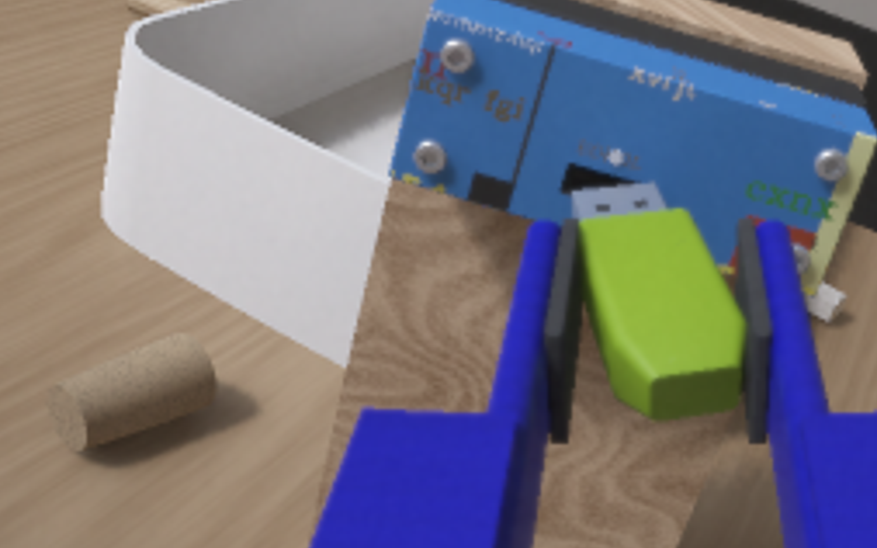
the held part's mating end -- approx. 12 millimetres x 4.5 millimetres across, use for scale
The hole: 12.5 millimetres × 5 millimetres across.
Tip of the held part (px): (613, 199)
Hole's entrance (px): (605, 189)
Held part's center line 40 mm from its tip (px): (685, 371)
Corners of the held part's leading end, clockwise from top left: (571, 190), (655, 181), (654, 208), (572, 217)
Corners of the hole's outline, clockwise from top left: (568, 161), (652, 186), (642, 216), (558, 192)
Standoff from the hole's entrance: 2.6 mm
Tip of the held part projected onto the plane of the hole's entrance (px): (614, 192)
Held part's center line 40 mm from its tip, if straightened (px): (602, 347)
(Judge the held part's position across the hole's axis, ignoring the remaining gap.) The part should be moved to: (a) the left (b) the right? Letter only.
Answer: a
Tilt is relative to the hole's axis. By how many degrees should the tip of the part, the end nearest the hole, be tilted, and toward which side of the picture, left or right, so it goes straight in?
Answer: 13.9° to the right
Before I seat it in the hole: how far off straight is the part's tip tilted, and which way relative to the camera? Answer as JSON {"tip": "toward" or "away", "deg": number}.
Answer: {"tip": "toward", "deg": 4.6}
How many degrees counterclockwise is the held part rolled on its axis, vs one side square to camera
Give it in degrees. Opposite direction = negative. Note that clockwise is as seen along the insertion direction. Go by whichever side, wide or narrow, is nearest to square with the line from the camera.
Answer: -18.8
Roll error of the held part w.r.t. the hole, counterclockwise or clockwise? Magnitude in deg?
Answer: Counterclockwise, 17.3 degrees
